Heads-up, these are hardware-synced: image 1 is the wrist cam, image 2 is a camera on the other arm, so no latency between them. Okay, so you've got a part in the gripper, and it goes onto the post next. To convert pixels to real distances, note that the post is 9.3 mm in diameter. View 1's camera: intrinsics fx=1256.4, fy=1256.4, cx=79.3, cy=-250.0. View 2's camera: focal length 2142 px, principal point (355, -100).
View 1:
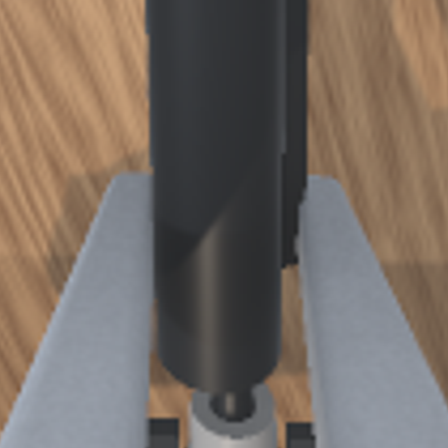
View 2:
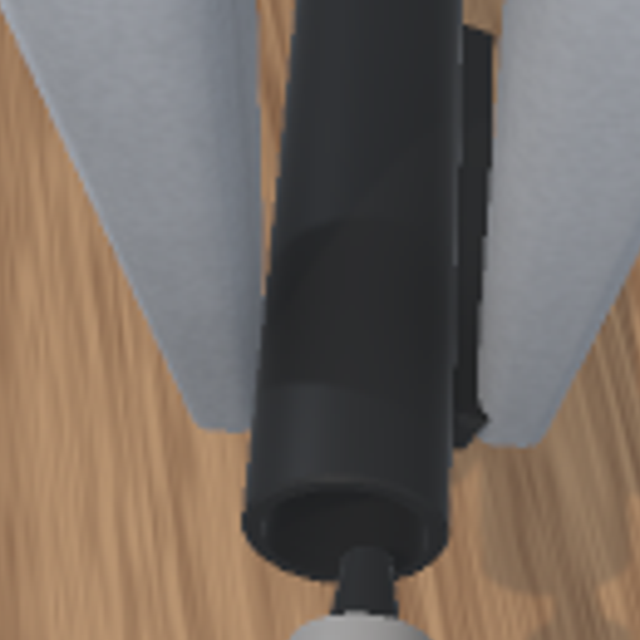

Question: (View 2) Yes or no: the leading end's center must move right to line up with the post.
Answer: Yes
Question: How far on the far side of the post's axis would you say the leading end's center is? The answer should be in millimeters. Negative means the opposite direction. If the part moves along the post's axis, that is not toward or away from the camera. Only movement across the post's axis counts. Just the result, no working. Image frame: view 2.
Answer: 0.1
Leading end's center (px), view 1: (218, 346)
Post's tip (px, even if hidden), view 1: (232, 359)
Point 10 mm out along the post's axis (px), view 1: (232, 276)
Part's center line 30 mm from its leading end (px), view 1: (215, 83)
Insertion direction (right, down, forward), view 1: [0.05, 0.94, 0.33]
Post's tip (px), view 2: (367, 559)
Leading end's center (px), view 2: (345, 535)
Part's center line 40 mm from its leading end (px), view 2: (377, 30)
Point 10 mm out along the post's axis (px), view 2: (375, 409)
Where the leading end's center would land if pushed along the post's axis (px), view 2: (343, 558)
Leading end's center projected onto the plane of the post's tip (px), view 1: (218, 358)
